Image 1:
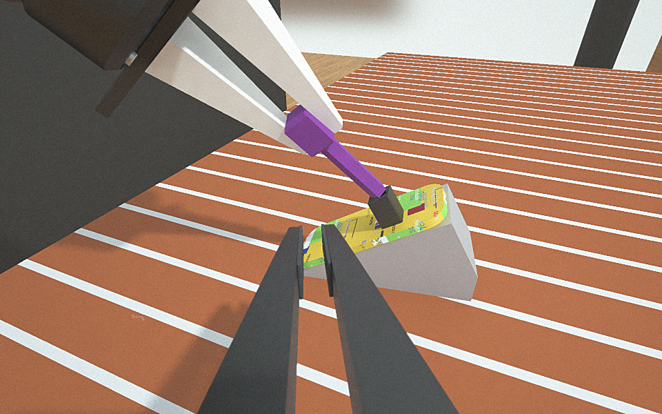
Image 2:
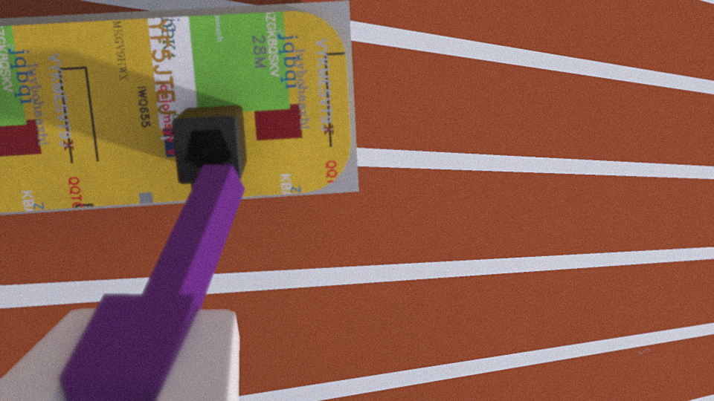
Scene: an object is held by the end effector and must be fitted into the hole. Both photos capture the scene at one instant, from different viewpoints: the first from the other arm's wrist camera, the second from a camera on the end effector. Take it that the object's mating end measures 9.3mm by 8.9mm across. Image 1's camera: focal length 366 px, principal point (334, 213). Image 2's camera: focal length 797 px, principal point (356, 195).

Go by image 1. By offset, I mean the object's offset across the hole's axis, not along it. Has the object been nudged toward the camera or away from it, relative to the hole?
Toward it
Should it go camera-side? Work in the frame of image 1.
No.
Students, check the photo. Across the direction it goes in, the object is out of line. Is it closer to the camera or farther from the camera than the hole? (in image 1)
Closer
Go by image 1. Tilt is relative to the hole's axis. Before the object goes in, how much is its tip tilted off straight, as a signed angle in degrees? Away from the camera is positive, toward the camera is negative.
+15°
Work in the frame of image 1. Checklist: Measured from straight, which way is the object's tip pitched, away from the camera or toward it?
The tip is pitched 15° away from the camera.
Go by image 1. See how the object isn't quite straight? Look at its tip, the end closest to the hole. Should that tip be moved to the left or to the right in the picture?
Left
